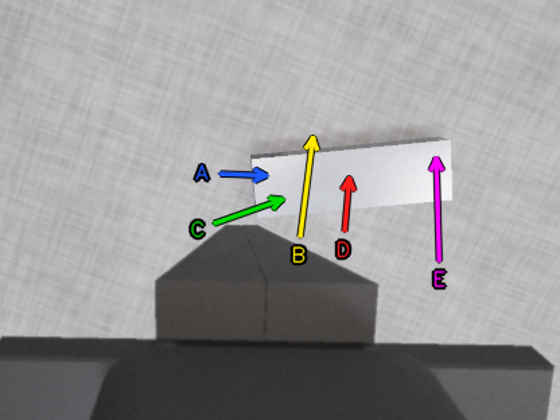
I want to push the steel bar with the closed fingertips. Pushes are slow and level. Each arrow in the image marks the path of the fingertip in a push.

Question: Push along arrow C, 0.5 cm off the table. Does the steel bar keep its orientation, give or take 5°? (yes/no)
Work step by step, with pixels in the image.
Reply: The push goes from (214, 223) to (282, 199).
In the image, it goes mostly right.
The center of mass is at (349, 176).
The push's line passes through the center of mass.
Pushing right, through the center of mass, slides it with almost no turn.
Answer: yes
